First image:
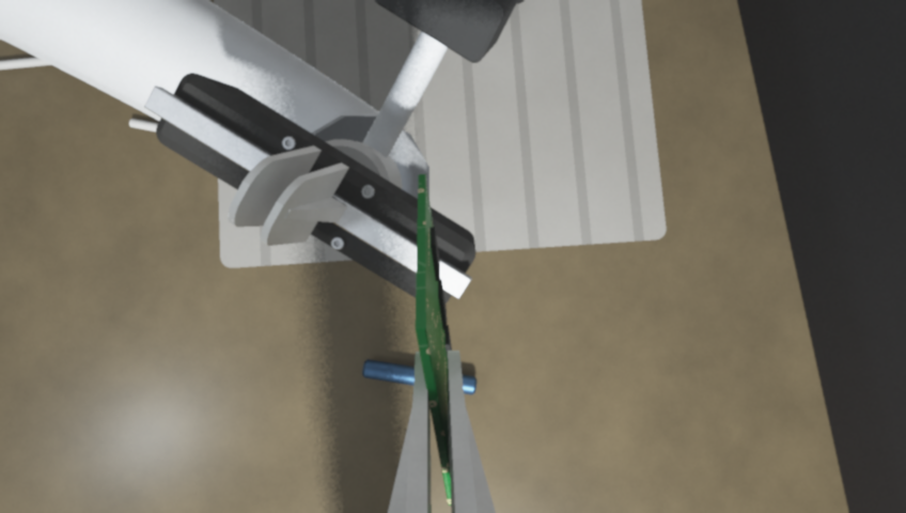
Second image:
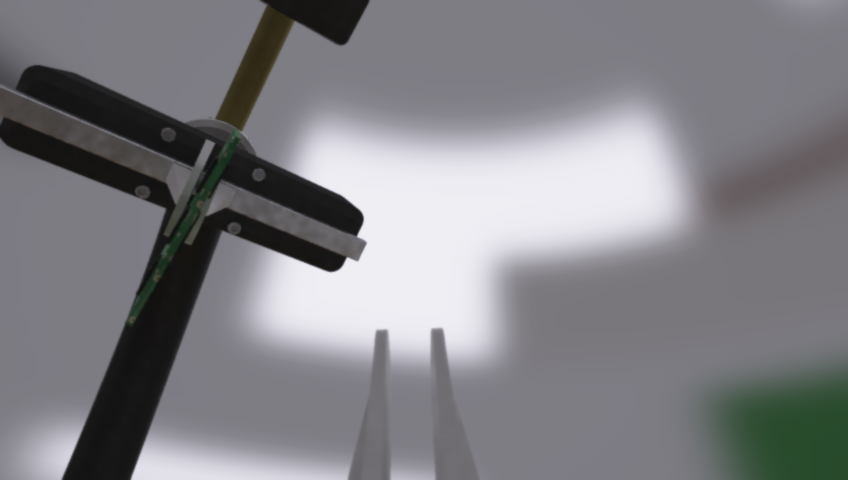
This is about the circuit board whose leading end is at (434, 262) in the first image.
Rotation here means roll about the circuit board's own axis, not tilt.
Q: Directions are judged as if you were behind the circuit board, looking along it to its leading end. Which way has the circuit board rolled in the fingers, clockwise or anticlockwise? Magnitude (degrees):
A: 5 degrees anticlockwise
